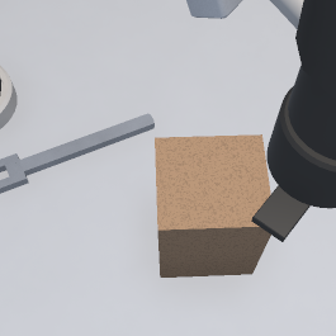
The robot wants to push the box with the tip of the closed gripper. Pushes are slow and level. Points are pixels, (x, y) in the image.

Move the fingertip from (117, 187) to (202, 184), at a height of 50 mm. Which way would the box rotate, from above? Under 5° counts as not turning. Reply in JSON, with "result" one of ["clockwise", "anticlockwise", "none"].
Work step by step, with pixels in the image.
In the image, it goes mostly right.
The center of mass is at (207, 211).
The push's line passes above the center of mass.
Pushing right, above the center of mass, turns it clockwise.
Answer: {"result": "clockwise"}
